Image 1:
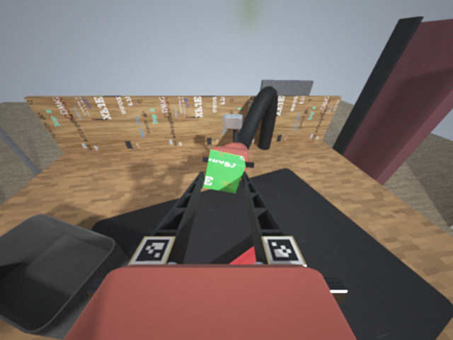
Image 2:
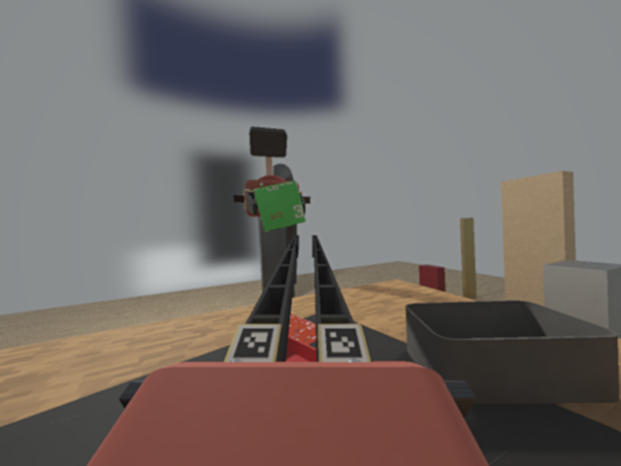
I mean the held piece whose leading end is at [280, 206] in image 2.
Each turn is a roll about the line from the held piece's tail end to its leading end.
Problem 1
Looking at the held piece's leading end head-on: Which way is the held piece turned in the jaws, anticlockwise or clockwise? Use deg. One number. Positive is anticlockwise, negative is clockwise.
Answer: 14
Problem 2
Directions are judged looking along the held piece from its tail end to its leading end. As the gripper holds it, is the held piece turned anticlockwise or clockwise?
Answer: clockwise
